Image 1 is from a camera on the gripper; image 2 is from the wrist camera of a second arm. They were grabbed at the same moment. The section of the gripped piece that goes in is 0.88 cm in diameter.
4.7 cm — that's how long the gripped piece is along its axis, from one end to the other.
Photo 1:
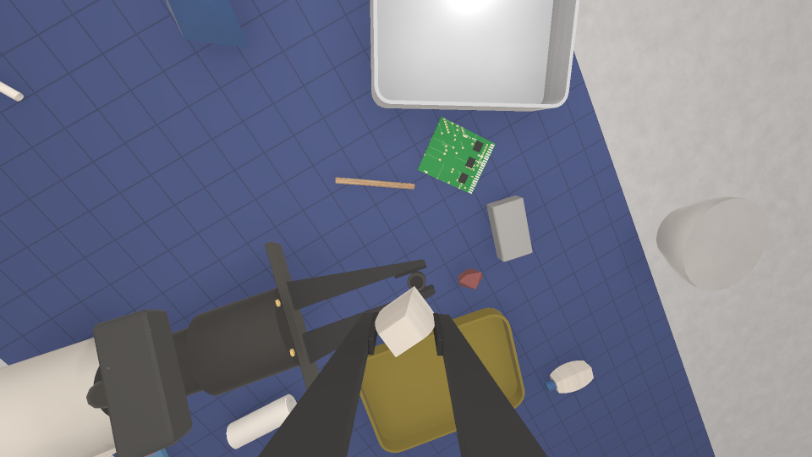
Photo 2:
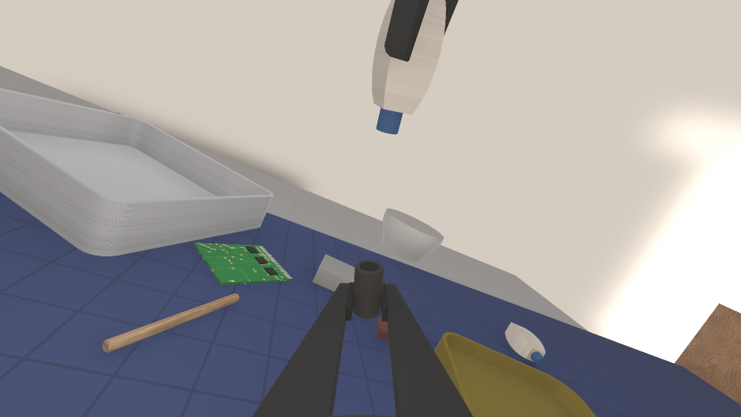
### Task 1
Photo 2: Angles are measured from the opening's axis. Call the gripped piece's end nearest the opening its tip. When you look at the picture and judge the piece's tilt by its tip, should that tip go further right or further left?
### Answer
The tip should go further right.

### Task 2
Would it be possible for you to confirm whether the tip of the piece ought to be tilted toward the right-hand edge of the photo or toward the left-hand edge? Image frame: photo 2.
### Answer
It ought to be tilted toward the right-hand edge.

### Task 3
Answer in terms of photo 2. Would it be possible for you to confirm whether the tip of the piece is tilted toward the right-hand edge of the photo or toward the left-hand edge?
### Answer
It is tilted toward the left-hand edge.

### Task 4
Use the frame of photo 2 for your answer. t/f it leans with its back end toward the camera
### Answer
true

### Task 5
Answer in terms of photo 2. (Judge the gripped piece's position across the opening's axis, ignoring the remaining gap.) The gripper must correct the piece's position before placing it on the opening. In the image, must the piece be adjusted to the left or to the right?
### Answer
To the left

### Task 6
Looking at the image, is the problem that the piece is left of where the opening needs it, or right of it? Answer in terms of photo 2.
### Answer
It's right of it.

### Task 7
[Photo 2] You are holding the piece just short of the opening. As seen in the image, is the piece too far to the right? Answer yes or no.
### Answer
Yes

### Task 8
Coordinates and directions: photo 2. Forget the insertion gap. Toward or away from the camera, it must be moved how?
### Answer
Away from the camera

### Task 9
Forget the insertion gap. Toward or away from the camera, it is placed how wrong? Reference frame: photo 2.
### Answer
Too much toward the camera

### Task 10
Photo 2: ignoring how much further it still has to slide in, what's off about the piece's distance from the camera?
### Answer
it's too close
